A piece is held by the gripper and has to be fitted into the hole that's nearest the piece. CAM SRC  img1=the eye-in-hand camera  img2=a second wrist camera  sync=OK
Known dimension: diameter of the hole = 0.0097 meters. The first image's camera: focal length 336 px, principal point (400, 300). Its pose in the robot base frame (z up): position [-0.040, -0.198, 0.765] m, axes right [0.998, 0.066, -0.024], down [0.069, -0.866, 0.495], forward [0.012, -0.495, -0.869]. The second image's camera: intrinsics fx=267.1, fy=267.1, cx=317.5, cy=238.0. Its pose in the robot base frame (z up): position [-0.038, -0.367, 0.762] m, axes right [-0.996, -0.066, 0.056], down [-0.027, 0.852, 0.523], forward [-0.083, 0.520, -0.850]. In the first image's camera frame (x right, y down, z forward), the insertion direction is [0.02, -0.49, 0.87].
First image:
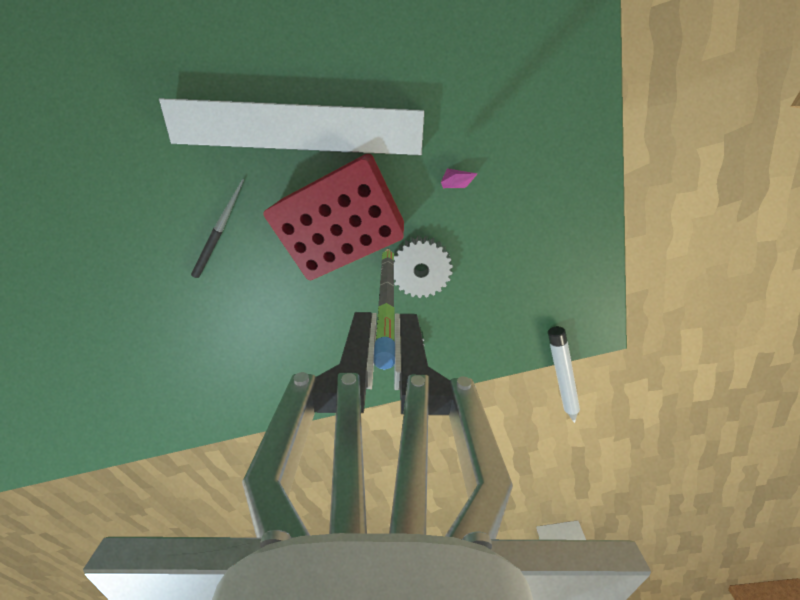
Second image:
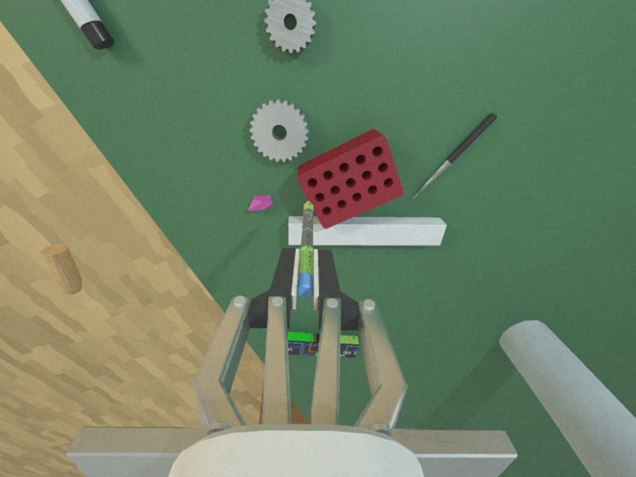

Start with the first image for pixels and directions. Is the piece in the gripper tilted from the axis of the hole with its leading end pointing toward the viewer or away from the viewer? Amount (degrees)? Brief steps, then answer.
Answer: If it were straight, the piece would be seen about 21° from end-on
It's seen about 22° from end-on
Its rear end leans 22 - 21 = 1° away from the viewer, so its leading end points toward the viewer
Final answer: 1° toward
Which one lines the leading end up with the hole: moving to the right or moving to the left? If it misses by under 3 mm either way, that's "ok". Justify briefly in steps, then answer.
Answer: Leading end at (388, 249), hole at (384, 231)
Gap along the axis ≈ 39.8 mm
Pushed straight in, it lands at (391, 229)
Its miss has a component of 5.9 px to the right
Scale that way ≈ 1.33 px/mm
Offset = 5.9 / 1.33 = 4.4 mm
Final answer: left
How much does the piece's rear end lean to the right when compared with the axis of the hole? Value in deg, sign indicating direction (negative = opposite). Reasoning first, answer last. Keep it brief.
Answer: Leading end at (388, 249)
50 mm back along its center line: (386, 285)
If it were straight, that would be at (383, 283)
The difference has a component of 4.1 px to the right
At about 1.92 px/mm, that's 4.1 / 1.92 = 2.1 mm
Its rear end leans asin(2.1 / 50) = 2° that way, so its leading end points to the left
Final answer: 2
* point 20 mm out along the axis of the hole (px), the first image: (383, 240)
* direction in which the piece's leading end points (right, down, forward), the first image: [-0.02, -0.51, 0.86]
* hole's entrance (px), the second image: (312, 183)
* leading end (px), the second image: (308, 201)
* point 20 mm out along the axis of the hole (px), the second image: (313, 190)
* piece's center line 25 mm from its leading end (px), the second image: (308, 214)
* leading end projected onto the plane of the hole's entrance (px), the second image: (307, 184)
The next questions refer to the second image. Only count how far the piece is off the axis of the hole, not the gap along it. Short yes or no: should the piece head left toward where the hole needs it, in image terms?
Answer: No
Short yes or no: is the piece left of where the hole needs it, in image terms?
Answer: Yes
